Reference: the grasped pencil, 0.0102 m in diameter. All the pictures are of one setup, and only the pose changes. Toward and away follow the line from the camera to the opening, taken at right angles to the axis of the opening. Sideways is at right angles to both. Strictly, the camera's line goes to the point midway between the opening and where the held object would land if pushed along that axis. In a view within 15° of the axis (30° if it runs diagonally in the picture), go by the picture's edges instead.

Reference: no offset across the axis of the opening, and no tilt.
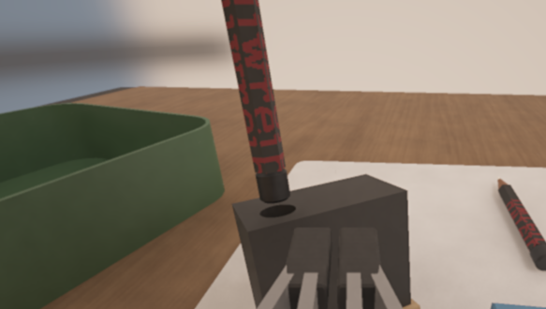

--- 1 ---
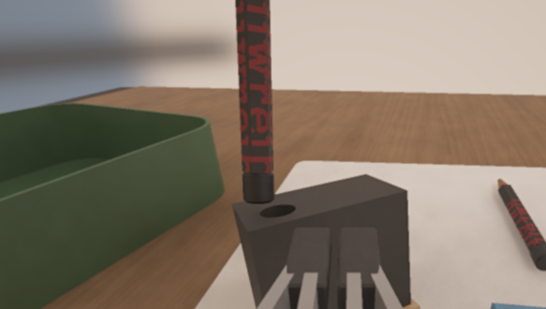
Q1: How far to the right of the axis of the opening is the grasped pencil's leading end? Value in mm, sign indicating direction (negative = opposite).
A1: -5.5
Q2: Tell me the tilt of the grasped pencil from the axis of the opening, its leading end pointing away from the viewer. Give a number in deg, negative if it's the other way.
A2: -6
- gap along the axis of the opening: 3.9 mm

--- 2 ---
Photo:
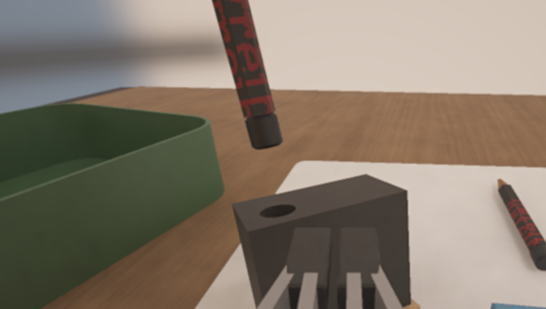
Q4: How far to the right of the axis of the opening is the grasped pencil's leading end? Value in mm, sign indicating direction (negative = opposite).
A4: 0.6
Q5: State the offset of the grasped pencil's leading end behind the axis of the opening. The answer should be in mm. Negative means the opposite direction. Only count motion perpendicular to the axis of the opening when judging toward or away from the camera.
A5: 2.7
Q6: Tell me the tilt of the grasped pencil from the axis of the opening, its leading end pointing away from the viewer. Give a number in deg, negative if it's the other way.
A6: -2
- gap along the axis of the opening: 21.3 mm

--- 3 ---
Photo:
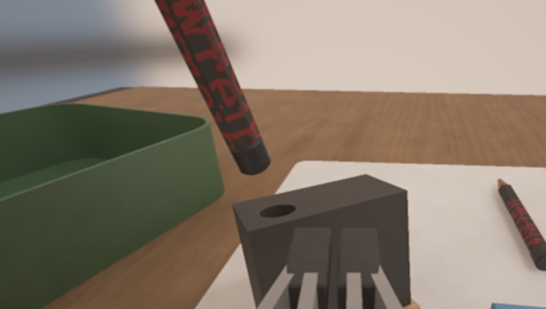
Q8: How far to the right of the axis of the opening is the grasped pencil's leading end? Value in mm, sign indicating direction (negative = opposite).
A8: -4.2
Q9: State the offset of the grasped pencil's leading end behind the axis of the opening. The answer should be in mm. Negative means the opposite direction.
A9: -1.1
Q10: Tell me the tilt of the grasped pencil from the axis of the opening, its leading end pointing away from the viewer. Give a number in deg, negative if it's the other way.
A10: 20
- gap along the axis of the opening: 16.0 mm

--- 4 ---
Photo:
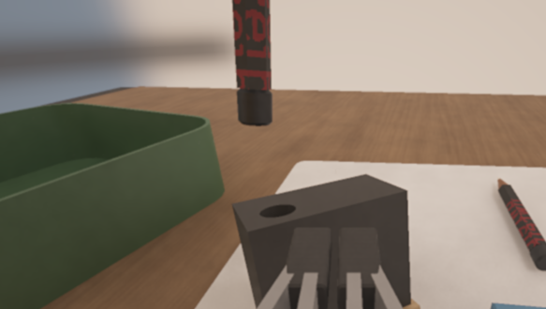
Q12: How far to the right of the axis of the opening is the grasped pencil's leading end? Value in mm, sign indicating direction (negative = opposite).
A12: -2.0
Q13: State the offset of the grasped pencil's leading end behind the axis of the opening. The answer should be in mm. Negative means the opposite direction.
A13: -0.5
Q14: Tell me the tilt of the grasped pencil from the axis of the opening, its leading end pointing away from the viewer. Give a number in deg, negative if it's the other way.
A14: 3
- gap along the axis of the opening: 29.1 mm

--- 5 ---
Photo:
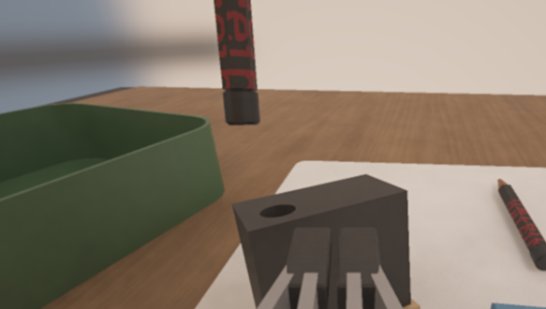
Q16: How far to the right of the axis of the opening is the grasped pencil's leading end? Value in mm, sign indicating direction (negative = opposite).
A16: -5.6
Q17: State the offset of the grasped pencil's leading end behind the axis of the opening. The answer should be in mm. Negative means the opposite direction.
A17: -0.1
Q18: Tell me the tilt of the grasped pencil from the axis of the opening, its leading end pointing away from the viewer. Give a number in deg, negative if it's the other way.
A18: -6
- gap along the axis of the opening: 29.2 mm

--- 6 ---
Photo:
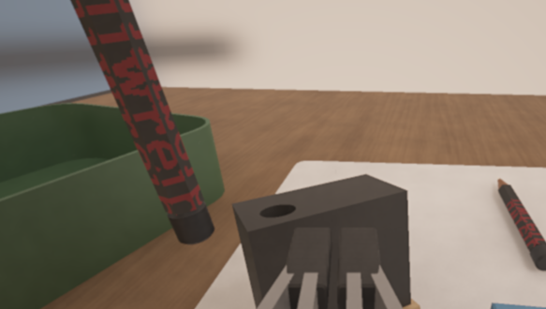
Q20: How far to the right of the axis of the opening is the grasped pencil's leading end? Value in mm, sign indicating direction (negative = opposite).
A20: -25.0
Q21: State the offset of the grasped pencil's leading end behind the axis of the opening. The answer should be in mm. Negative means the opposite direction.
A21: -10.2
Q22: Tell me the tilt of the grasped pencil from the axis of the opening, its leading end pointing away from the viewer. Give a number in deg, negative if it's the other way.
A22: 8
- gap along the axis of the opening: 0.9 mm

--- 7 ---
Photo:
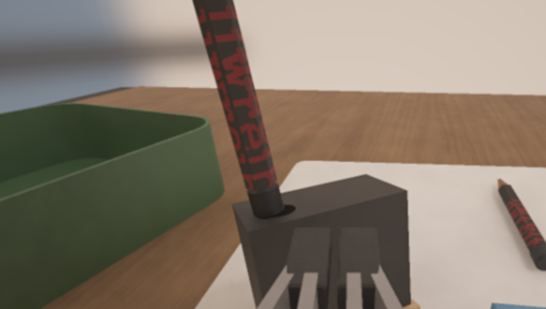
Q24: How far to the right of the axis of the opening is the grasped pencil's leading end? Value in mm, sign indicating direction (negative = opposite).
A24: -2.8
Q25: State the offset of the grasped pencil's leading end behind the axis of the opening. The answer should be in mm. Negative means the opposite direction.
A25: -2.4
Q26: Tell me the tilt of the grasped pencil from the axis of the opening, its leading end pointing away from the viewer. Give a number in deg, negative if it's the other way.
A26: 3
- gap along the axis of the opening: 0.5 mm
